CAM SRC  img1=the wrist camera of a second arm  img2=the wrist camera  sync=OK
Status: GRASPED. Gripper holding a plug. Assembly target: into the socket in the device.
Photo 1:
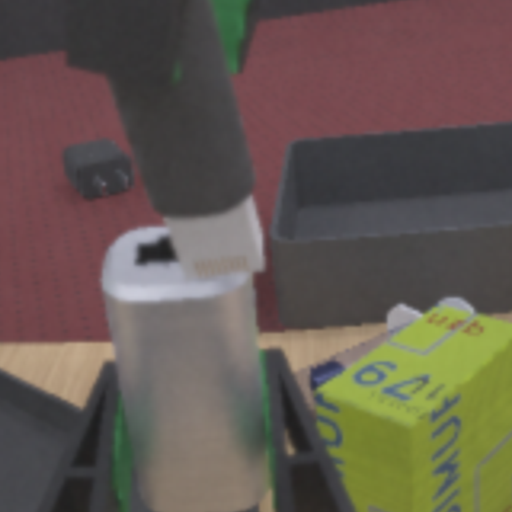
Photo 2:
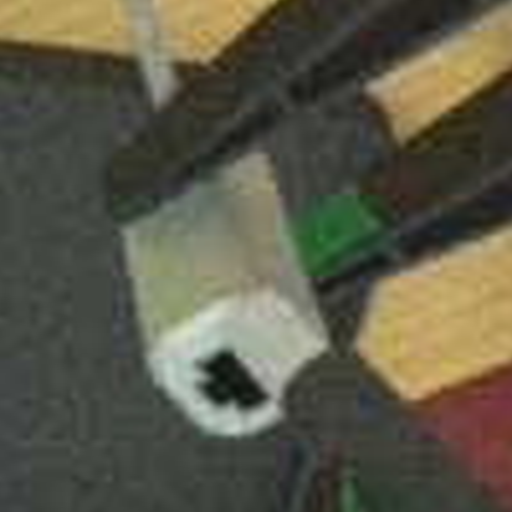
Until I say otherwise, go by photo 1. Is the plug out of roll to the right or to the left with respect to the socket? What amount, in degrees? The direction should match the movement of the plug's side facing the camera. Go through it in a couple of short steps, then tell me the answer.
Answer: Across its tip, its midline runs from [187, 264] to [263, 254]
Matched to the socket, that would run from [187, 266] to [263, 252]
So it's rolled about 4° to the left
So: 4° left

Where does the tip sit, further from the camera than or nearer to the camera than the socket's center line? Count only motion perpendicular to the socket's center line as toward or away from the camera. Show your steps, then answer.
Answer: Photo 1: tip at [225, 259], socket at [173, 251]
Photo 2: tip at [266, 325], socket at [242, 377]
Let g be the gap along the axis, d the offset away from photo 1's camera, and s the offset to the right in photo 1
s ≈ 7.7 mm
In photo 1 it looks -2.1 mm out along the axis: 0.87 g + 0.5 d - 0.01 s = -2.1
In photo 2 it looks 4.8 mm across the axis (right is positive): -0.91 d - 0.4 s = 4.8
Solving: g = 2.7 mm, d = -8.7 mm
So: nearer

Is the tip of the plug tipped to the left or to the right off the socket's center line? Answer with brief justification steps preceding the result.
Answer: Tip at [225, 259]
30 mm back along its center line: [177, 105]
If it were straight, that would be at [206, 70]
The difference has a component of 32.7 px to the left
At about 7.52 px/mm, that's 32.7 / 7.52 = 4.3 mm
Its back end leans asin(4.3 / 30) = 8° that way, so its tip points to the right
So: right

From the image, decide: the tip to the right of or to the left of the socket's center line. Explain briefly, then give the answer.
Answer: Tip at [225, 259], socket at [173, 251]
Gap along the axis ≈ 2.6 mm
Pushed straight in, it lands at [226, 274]
Its miss has a component of 49.9 px to the right
Scale that way ≈ 6.51 px/mm
Offset = 49.9 / 6.51 = 7.7 mm
So: right

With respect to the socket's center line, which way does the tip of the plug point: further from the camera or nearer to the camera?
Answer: further
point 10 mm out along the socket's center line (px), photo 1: [166, 195]
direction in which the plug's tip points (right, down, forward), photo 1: [0.20, 0.81, 0.55]
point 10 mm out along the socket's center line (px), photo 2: [257, 429]
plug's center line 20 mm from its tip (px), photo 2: [348, 417]
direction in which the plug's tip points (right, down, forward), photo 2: [-0.58, -0.38, 0.72]
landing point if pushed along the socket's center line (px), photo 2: [262, 312]

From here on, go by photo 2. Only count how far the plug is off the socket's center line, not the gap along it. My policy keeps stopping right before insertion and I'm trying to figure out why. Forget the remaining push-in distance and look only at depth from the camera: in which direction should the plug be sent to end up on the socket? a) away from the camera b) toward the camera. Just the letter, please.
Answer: a

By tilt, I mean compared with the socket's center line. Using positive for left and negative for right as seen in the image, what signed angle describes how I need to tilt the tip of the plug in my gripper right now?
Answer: -18°

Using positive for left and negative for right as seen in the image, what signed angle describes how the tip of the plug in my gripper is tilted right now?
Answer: 18°
